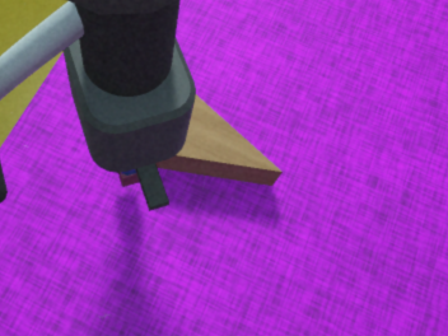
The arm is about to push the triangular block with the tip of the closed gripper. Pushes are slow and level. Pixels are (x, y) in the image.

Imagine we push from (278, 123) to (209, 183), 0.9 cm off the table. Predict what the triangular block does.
It slides, and turns clockwise by about 55° (seen from above).
